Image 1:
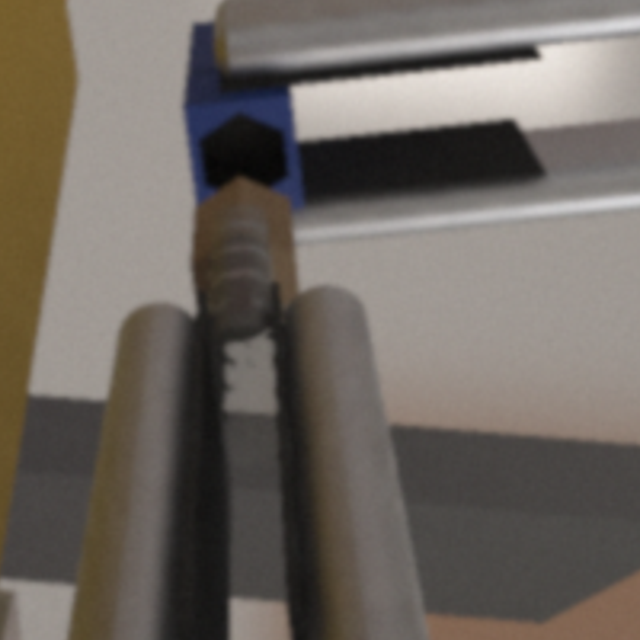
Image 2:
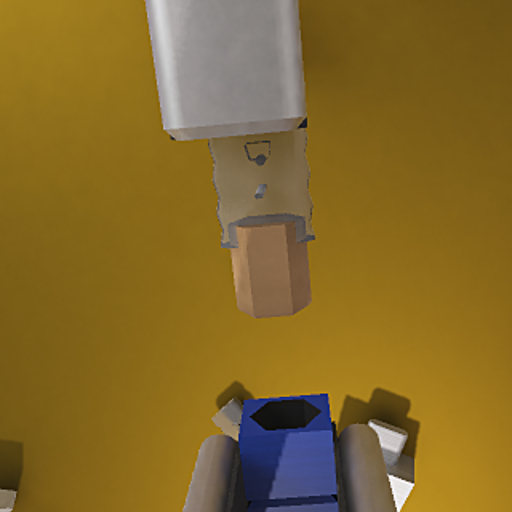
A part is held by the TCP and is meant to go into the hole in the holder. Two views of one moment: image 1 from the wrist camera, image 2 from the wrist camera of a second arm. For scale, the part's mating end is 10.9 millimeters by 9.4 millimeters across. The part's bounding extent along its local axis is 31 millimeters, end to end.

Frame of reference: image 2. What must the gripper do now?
It's lined up and straight, so slide it straight in.
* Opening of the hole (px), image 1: x=244, y=158
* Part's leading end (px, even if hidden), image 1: x=245, y=225
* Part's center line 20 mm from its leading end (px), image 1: x=246, y=327
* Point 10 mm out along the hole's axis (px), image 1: x=244, y=194
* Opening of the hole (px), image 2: x=285, y=413
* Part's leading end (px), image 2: x=274, y=307
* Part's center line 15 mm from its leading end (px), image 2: x=264, y=204
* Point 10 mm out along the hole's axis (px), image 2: x=279, y=353
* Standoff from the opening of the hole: 17.3 mm
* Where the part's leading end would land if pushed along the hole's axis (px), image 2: x=285, y=413
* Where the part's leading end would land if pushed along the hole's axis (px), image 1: x=244, y=158
